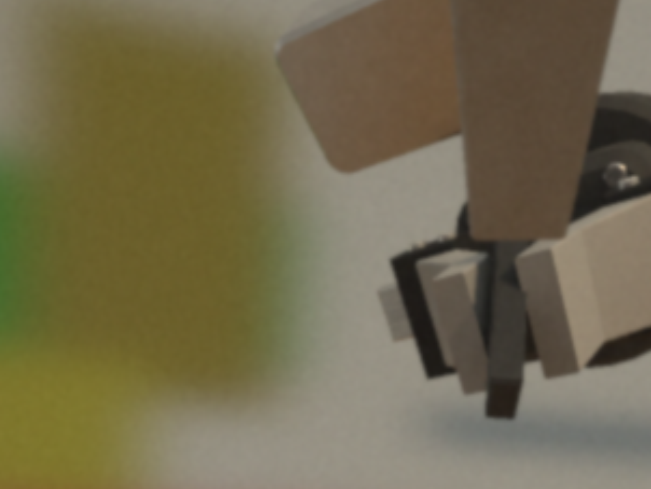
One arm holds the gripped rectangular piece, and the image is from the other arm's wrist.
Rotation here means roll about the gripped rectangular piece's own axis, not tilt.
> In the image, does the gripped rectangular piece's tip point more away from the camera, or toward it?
Toward
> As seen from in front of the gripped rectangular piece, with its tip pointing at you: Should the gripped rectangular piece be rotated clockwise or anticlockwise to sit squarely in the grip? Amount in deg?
27° anticlockwise
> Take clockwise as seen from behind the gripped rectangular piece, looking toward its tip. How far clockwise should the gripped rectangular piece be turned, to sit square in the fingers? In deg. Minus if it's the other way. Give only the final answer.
27
